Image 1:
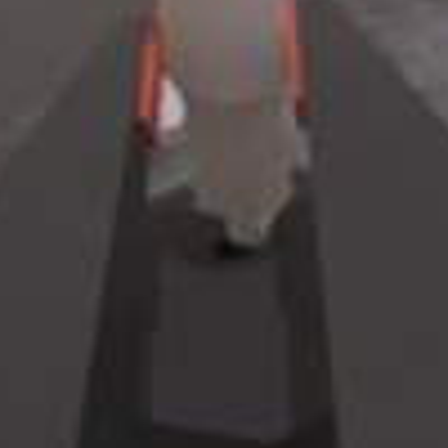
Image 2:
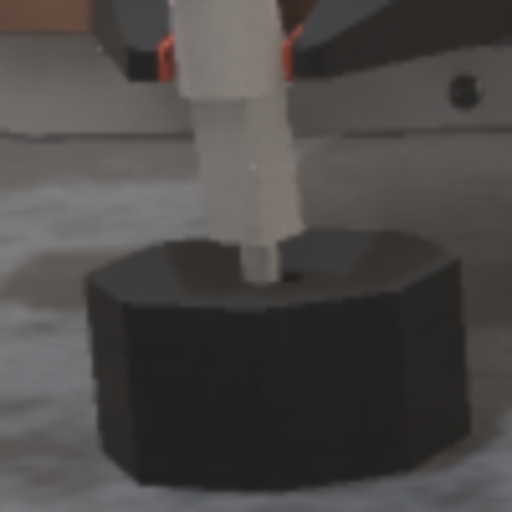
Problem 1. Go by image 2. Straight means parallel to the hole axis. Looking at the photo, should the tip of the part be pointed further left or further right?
It should be pointed further left.
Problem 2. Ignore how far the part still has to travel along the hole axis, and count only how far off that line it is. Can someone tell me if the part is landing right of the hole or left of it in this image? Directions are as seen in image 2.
It's landing left of it.
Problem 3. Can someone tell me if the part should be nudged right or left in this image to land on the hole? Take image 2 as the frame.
It should be nudged right.
